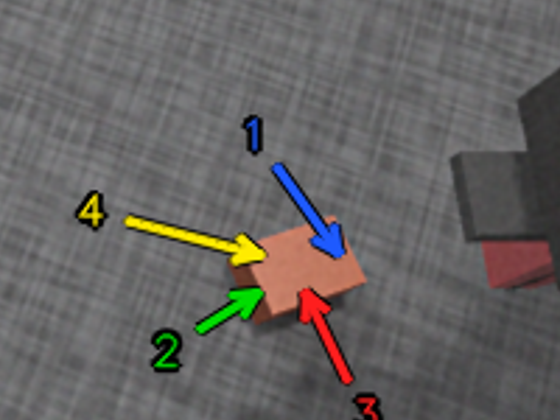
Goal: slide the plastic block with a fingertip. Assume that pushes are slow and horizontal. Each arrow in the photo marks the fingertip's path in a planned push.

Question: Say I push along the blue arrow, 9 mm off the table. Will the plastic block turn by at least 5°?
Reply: Yes.
